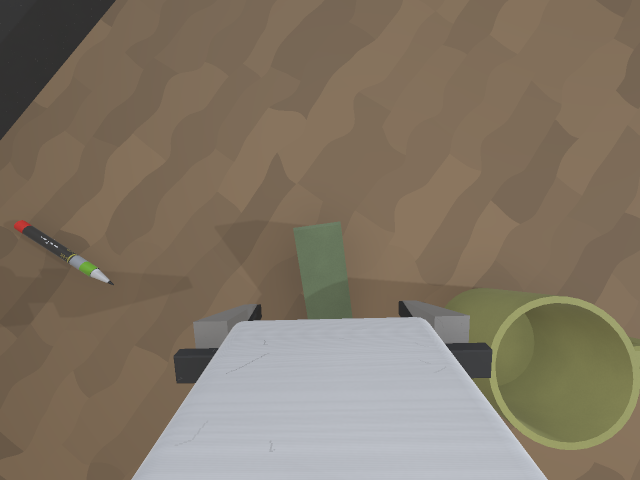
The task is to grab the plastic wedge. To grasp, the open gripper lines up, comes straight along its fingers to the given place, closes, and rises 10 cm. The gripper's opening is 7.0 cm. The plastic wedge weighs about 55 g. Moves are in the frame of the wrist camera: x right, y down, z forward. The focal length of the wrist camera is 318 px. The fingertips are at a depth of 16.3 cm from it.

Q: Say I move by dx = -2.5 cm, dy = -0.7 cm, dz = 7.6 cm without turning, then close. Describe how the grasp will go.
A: A finger hits the plastic wedge on the way in.

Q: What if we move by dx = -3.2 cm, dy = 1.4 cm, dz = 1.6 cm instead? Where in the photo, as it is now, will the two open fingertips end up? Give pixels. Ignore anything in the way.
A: (210, 328) and (334, 326)

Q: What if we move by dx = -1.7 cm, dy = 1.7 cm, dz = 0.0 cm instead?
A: (229, 343) and (365, 340)

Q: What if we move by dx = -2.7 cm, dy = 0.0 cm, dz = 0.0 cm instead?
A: (210, 310) and (346, 307)

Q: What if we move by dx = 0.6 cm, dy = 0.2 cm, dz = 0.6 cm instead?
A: (275, 312) and (407, 309)

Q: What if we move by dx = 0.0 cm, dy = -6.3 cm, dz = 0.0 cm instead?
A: (261, 188) and (398, 184)

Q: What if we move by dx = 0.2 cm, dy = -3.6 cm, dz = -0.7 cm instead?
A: (262, 241) and (405, 237)

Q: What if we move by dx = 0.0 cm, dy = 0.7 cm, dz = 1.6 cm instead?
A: (266, 316) and (391, 314)

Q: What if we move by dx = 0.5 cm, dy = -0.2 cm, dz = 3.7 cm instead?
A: (280, 294) and (392, 291)
